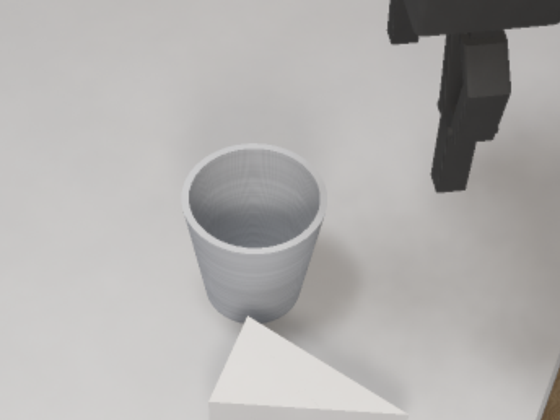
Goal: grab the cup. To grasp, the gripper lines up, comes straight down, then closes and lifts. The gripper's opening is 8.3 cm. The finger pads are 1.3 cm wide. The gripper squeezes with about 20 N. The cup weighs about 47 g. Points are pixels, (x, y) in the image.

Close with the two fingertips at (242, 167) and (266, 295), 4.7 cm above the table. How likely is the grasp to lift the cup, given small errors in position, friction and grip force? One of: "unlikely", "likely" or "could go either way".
likely
